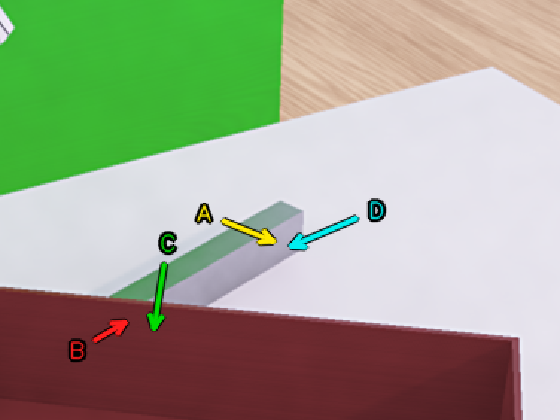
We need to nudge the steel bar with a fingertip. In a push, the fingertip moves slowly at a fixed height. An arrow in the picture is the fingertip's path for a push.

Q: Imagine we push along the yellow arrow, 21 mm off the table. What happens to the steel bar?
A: It slides, and turns clockwise by about 20° (seen from above).
